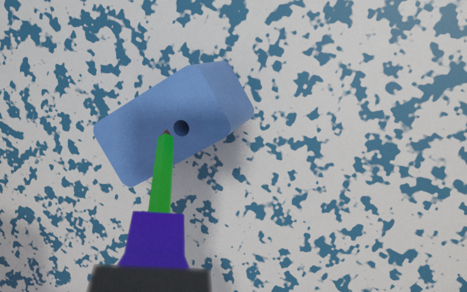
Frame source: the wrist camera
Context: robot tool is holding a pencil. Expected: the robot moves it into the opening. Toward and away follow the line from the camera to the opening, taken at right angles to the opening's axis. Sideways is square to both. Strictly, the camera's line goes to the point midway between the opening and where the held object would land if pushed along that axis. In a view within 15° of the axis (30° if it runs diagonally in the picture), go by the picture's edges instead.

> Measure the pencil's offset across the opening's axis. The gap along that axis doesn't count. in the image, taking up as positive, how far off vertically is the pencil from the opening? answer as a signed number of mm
+2.7 mm
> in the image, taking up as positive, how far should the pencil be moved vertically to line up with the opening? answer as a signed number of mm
-2.7 mm
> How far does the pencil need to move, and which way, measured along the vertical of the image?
2.7 mm toward the bottom
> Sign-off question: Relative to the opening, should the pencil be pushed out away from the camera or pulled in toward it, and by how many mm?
In toward the camera, 3.2 mm
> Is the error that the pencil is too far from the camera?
Yes
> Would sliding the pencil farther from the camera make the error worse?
Yes
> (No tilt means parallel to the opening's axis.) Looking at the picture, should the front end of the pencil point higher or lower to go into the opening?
lower
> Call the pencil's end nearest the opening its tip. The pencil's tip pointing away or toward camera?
away
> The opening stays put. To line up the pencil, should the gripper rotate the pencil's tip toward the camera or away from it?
Rotate the tip 14° toward the camera.
